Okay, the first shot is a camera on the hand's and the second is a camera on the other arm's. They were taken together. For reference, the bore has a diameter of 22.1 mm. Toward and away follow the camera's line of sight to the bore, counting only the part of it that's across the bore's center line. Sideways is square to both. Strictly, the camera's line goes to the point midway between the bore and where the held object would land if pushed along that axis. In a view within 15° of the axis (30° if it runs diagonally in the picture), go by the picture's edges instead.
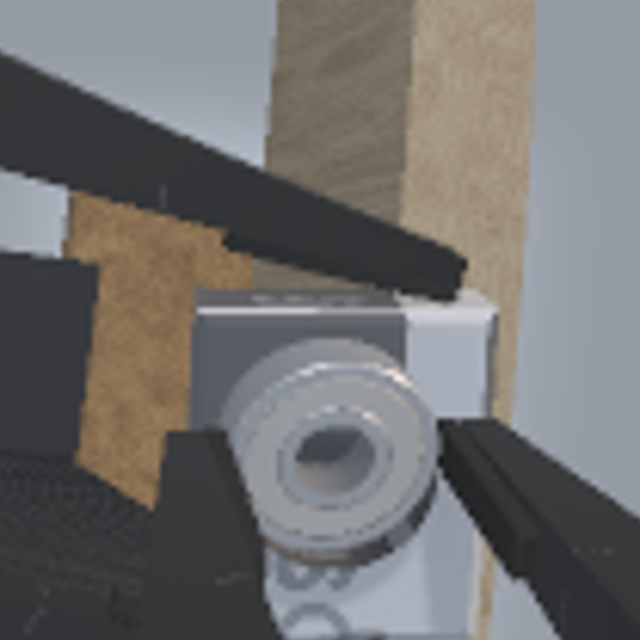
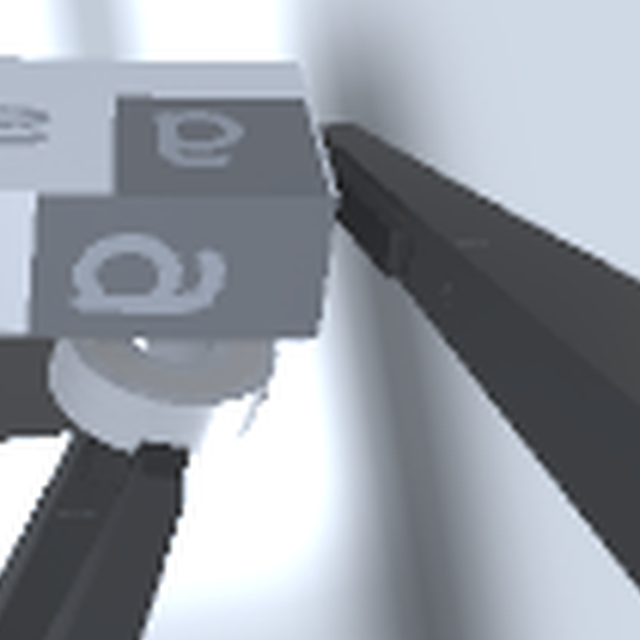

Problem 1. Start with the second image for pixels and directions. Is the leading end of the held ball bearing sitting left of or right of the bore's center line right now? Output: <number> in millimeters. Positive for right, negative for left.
+7.5
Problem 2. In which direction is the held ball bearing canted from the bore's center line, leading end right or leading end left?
right
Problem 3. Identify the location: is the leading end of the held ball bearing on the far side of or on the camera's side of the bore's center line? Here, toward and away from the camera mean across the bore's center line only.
camera's side
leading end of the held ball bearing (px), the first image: (320, 431)
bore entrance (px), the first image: (339, 479)
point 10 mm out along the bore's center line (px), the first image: (348, 504)
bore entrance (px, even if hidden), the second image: (104, 263)
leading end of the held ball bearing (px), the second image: (172, 336)
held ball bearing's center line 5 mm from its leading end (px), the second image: (159, 373)
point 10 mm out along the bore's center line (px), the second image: (97, 345)
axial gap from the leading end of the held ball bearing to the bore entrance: 6.8 mm
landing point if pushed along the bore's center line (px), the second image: (179, 279)
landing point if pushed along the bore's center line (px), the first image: (315, 417)
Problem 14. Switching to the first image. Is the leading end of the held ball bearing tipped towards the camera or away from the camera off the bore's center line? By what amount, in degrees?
towards, 12°
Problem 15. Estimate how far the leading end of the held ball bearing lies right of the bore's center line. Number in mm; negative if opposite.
0.0
